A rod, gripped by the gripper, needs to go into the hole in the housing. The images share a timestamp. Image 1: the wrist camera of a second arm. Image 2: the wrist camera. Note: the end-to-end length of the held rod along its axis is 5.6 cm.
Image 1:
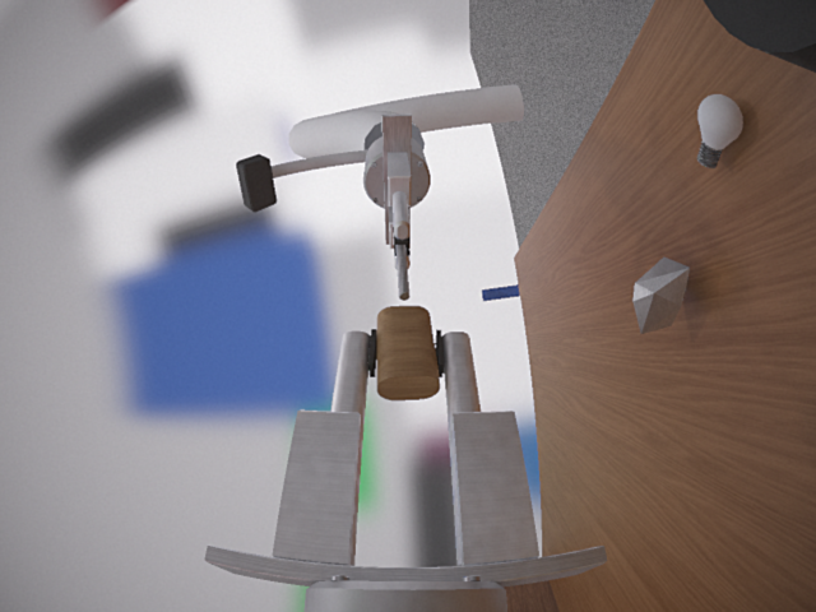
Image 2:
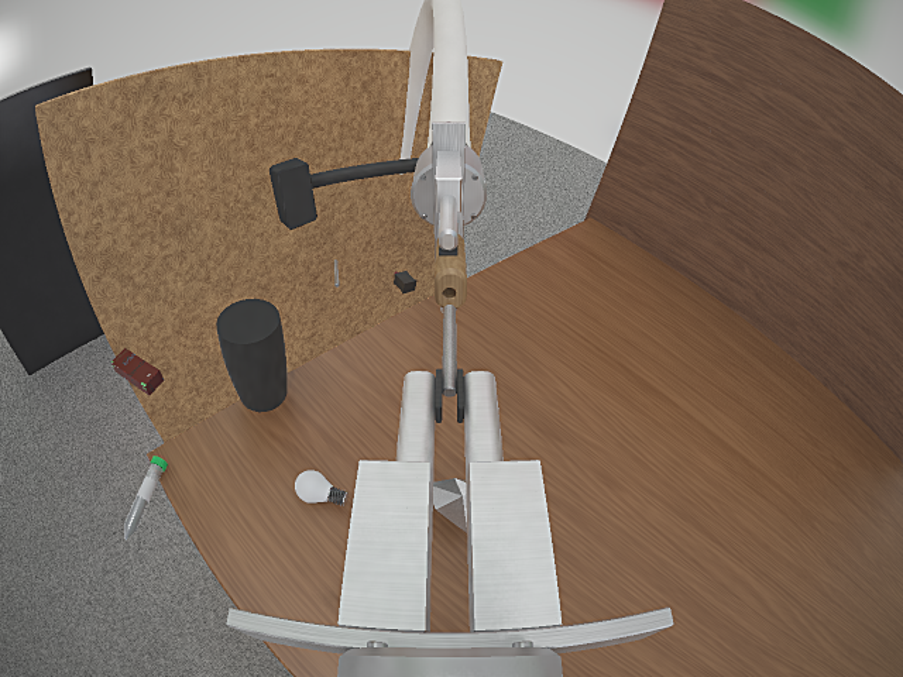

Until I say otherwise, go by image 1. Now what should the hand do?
It's lined up and straight, so slide it straight in.
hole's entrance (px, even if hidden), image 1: [405, 314]
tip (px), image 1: [404, 297]
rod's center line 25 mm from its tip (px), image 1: [402, 269]
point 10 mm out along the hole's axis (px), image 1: [404, 301]
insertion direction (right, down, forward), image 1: [0.05, 0.66, -0.75]
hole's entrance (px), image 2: [449, 293]
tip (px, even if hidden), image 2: [449, 308]
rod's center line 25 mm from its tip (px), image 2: [449, 341]
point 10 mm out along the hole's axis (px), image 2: [449, 304]
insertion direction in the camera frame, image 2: [0.00, -0.65, 0.76]
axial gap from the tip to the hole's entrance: 13.5 mm
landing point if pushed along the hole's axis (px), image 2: [449, 293]
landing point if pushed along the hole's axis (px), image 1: [405, 314]
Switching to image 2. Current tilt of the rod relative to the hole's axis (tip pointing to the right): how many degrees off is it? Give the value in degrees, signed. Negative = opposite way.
0
